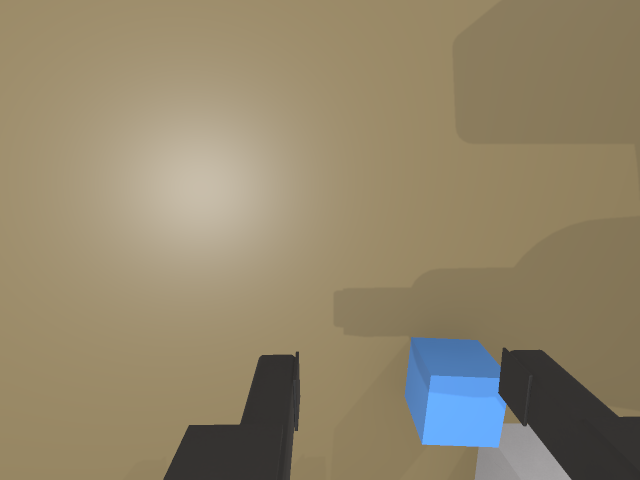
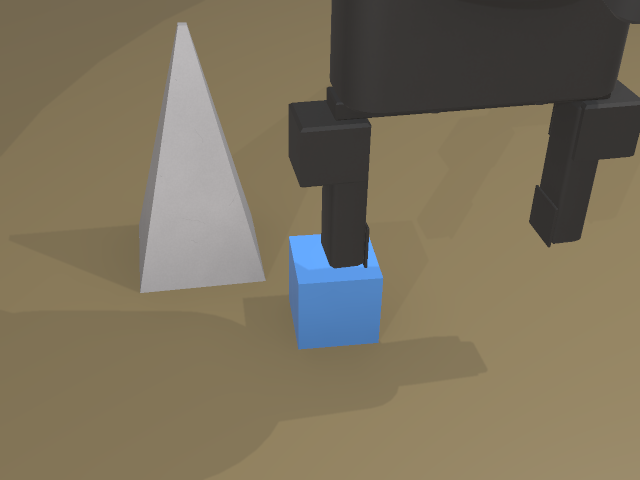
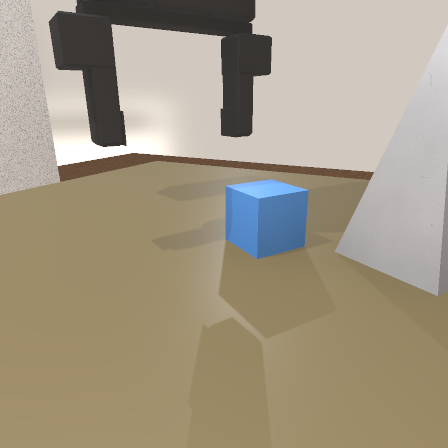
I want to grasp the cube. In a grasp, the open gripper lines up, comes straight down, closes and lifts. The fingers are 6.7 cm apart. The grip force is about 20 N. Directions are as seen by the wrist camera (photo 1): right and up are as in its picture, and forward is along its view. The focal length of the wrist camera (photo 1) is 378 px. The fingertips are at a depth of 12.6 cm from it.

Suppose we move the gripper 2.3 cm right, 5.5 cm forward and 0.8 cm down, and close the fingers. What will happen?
It's held firmly, and lifts cleanly.
